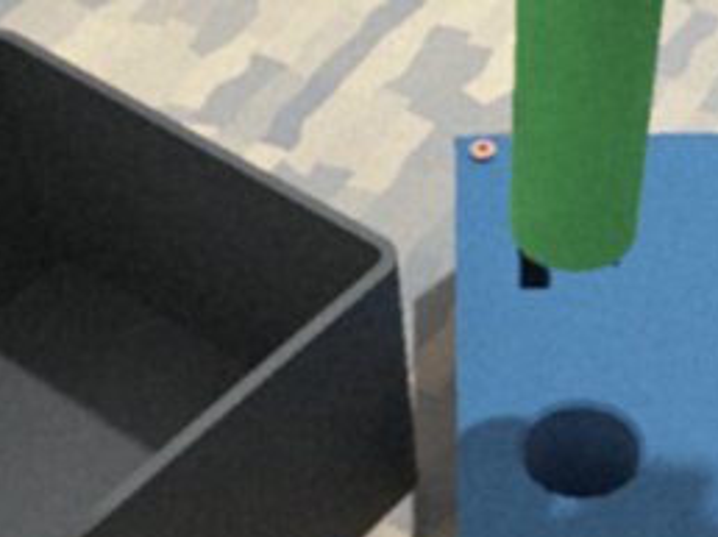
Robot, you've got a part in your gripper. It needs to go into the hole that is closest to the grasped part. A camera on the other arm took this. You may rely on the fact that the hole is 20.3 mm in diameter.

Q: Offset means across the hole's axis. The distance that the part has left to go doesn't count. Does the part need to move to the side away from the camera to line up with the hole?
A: No
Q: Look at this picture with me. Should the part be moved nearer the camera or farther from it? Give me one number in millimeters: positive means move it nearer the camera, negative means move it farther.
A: +12.7 mm
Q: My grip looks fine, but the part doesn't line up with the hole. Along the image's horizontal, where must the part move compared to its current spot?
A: To the right of it.
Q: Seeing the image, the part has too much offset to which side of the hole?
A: The left
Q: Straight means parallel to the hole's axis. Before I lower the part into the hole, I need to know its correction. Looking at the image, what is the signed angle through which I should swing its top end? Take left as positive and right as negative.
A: 2°
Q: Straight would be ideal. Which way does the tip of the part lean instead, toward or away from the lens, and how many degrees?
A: Away from the lens, 2°
